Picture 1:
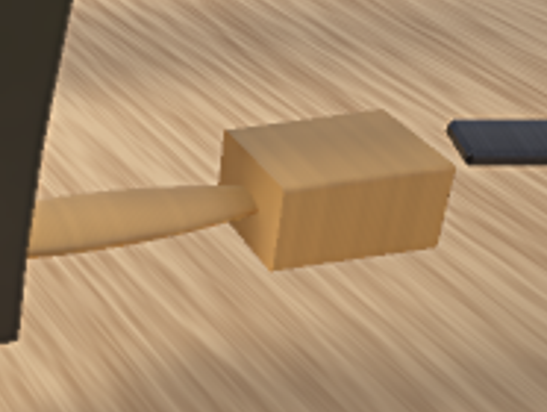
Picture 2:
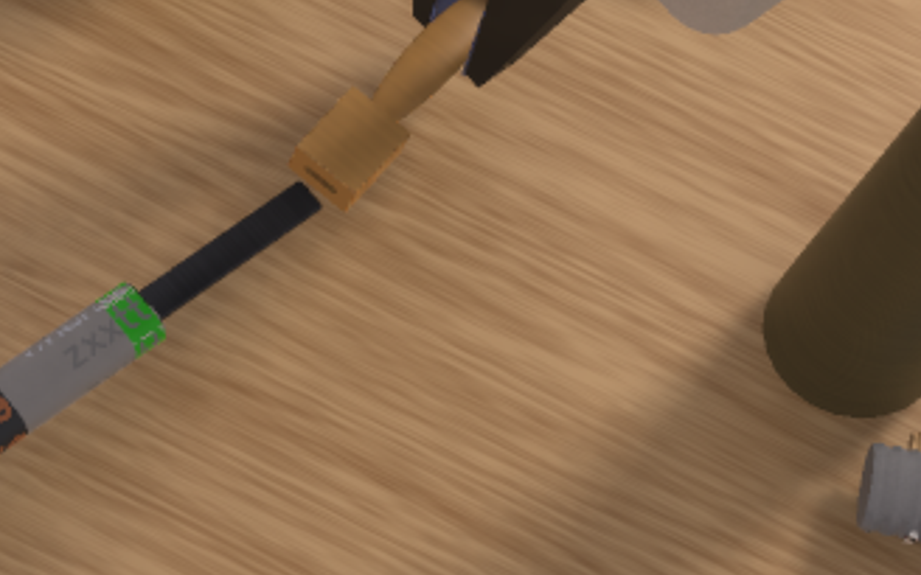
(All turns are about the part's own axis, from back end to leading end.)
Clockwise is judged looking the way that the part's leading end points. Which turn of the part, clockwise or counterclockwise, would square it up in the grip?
Clockwise
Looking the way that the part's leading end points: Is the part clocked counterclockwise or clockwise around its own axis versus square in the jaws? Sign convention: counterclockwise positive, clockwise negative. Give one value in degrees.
5
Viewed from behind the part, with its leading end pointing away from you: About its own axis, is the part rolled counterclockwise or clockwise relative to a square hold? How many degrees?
5° counterclockwise
